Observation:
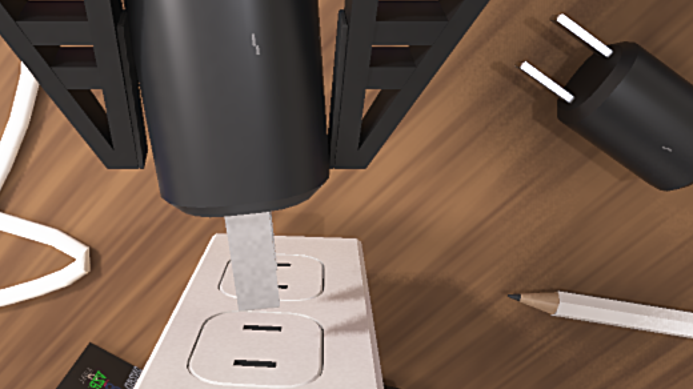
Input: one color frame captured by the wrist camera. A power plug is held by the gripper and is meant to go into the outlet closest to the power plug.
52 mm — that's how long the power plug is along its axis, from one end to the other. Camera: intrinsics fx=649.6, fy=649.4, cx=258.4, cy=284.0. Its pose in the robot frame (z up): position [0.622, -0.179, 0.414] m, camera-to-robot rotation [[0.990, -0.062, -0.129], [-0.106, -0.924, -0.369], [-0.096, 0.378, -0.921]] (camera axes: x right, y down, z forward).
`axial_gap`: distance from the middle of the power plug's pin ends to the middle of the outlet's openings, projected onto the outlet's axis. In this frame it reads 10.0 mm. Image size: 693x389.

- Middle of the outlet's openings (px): (258, 344)
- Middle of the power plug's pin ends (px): (259, 289)
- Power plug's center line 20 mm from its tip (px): (243, 168)
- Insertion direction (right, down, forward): [-0.01, 0.92, 0.38]
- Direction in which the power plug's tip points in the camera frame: [0.11, 0.89, 0.45]
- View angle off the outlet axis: 62 degrees
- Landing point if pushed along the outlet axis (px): (258, 344)
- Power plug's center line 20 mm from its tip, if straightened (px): (260, 165)
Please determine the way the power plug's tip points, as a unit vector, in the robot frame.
[0.00, -1.00, -0.09]
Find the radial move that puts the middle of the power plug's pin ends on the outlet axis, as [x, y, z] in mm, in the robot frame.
[0.0, 0.0, 0.0]
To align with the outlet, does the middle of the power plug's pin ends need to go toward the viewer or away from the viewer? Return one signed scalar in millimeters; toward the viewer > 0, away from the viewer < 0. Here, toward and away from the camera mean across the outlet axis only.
0.0
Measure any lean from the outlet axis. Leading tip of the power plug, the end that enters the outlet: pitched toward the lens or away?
Away
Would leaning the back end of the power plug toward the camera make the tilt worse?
Yes
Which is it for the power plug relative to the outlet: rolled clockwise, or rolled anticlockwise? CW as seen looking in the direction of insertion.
Anticlockwise
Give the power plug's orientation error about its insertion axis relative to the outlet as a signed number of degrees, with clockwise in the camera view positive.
-6°
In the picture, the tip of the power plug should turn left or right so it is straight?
left
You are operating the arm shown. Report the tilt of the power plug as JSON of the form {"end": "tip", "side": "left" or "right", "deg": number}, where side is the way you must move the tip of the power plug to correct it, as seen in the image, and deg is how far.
{"end": "tip", "side": "left", "deg": 7}
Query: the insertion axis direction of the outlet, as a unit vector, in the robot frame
[-0.11, -0.99, 0.00]
